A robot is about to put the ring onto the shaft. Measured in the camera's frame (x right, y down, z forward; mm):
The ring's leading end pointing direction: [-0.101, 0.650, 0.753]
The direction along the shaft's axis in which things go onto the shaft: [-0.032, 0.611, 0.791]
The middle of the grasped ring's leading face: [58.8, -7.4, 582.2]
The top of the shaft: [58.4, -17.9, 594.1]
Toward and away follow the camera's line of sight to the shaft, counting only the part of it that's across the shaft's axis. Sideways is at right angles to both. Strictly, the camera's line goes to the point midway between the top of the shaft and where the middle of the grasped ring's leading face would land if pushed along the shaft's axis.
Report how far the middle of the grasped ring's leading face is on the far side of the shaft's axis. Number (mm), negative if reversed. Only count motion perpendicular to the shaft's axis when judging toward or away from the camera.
-15
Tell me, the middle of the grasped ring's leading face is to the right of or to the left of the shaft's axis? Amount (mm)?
Right, 3 mm
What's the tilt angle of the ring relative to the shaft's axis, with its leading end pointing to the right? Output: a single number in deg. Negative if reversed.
-3
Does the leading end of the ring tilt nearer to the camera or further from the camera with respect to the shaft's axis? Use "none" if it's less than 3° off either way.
Nearer
